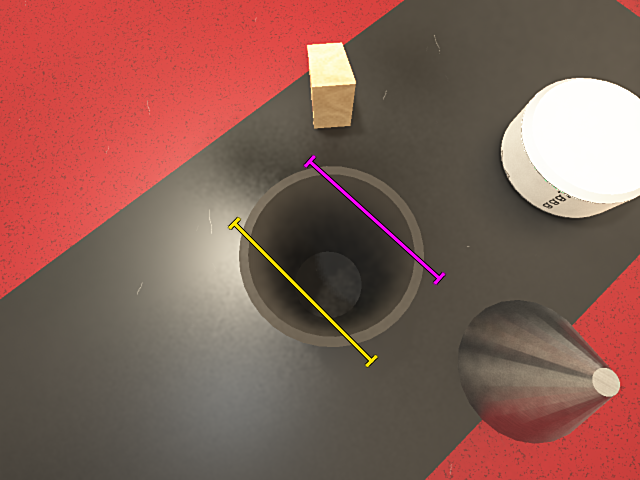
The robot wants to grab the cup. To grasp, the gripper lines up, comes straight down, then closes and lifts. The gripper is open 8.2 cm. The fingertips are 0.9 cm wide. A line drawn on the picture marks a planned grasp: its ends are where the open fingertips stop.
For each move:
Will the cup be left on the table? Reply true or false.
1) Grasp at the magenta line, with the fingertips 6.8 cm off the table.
true
